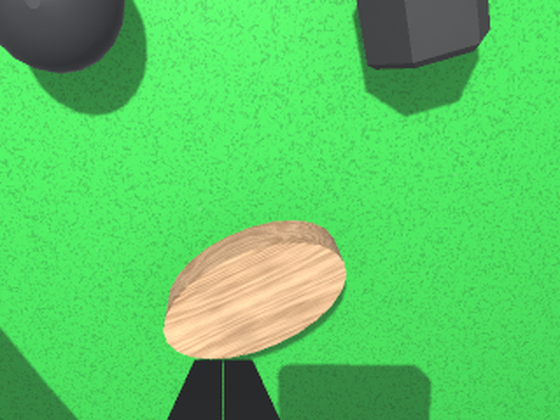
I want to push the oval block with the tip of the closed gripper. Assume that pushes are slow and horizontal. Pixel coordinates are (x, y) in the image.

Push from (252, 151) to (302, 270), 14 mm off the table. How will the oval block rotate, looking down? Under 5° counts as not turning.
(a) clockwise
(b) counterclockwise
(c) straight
a
